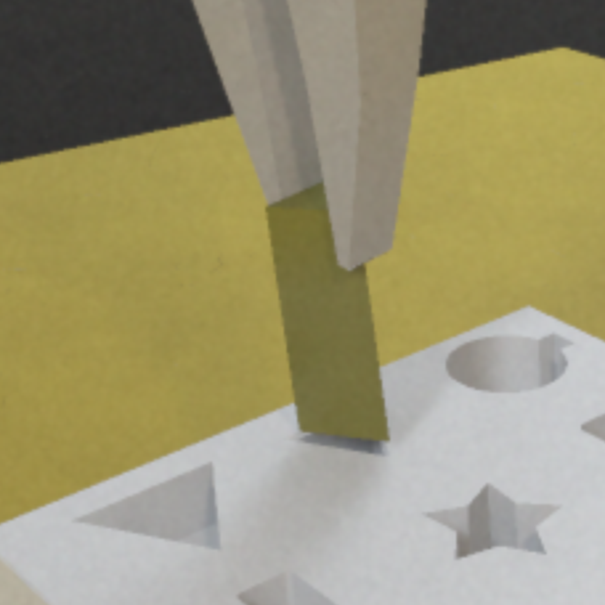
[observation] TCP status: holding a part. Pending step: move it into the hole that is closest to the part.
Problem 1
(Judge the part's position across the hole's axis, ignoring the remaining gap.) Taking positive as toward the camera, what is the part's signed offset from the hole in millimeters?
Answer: +2.4 mm
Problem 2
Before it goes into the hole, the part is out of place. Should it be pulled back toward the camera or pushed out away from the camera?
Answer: Pushed out
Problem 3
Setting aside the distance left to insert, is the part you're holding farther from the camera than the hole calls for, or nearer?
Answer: Nearer
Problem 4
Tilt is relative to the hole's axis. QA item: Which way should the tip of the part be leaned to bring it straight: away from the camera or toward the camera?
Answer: The tip should be leaned 2° toward the camera.
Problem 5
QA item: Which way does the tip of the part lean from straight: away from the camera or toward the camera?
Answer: The tip leans 2° away from the camera.
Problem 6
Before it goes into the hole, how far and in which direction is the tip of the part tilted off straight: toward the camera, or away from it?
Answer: 2° away from the camera
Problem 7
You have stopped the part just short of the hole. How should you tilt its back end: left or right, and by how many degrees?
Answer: Right, 4°
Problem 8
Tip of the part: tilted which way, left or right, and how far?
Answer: 4° to the right
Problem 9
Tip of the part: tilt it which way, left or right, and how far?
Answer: 4° to the left
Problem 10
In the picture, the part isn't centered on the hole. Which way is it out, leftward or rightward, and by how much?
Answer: Rightward, 1.7 mm
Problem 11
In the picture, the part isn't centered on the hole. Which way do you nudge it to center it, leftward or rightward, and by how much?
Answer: Leftward, 1.7 mm
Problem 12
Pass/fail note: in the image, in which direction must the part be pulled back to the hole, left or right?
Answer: Left
